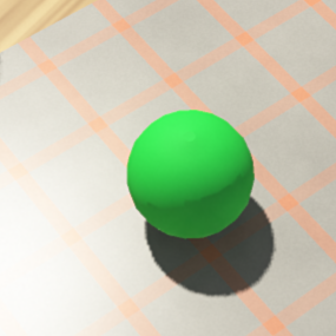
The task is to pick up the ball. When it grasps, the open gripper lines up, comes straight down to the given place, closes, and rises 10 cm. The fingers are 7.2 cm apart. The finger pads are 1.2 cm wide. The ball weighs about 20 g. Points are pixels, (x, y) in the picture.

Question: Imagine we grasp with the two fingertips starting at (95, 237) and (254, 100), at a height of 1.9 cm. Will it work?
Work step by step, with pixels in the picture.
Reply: Way in: clear.
The fingers overlap it by 2.1 cm from their tips.
Width at the pads: 3.9 cm
Once gripped, the pads press on it head-on.
Weight: about 20 g
Center of mass: (190, 174), 0.5 cm horizontally from the middle of where it's gripped
The pads can hold that.
Answer: Yes.
